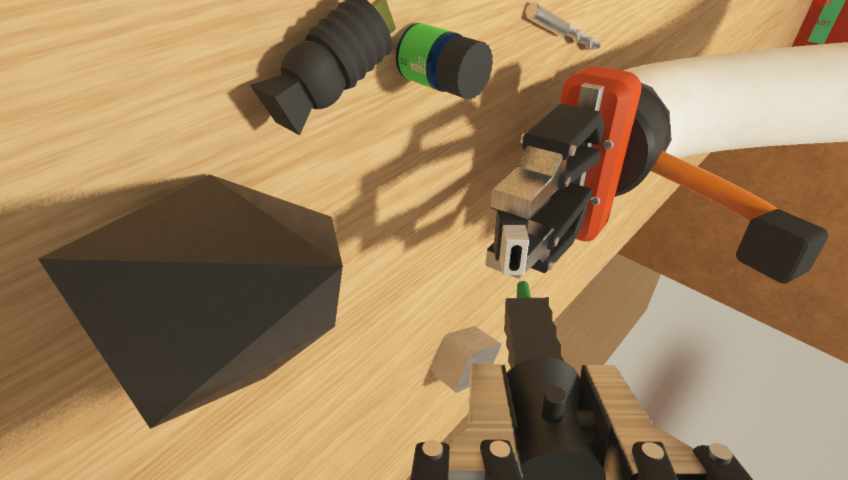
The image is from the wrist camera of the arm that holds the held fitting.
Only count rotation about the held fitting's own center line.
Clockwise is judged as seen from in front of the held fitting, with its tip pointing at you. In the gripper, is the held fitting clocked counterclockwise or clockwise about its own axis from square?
clockwise
